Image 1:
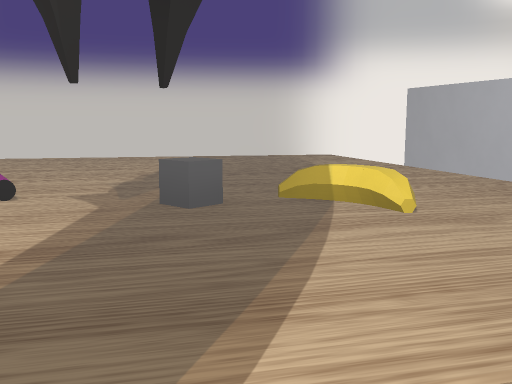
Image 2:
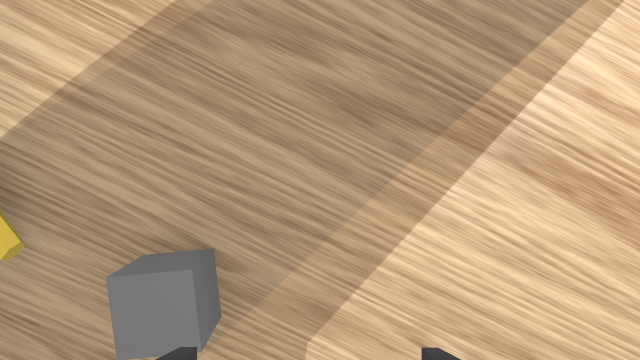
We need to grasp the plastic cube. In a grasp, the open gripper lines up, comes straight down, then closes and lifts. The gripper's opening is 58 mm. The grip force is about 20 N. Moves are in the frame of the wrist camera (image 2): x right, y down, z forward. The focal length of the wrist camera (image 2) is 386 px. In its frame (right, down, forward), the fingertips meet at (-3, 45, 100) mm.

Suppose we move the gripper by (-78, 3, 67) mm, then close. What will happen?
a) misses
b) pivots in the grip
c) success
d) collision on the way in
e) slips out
d

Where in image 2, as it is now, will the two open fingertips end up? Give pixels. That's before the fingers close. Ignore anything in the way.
(65, 290) and (200, 291)

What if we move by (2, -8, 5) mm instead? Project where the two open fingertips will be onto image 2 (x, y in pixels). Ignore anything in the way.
(209, 314) and (423, 315)

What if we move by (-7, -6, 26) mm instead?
(201, 298) and (380, 299)

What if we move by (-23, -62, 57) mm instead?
(184, 137) and (327, 139)

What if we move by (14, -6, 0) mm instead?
(252, 329) and (475, 330)
